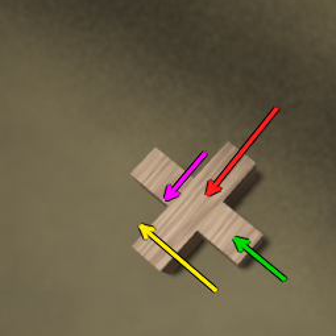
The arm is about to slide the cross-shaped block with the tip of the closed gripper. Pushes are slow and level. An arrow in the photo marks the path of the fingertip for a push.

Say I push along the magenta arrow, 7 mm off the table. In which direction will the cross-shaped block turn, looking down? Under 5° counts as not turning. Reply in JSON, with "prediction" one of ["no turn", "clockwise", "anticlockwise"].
{"prediction": "anticlockwise"}
